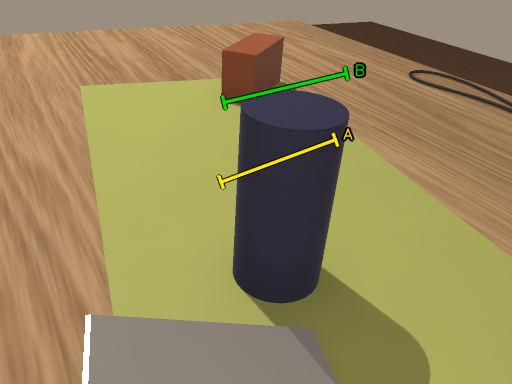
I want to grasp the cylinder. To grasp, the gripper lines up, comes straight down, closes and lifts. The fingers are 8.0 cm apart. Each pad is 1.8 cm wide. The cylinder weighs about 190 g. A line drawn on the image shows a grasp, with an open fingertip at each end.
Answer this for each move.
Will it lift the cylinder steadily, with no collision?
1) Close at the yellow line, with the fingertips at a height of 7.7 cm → Yes.
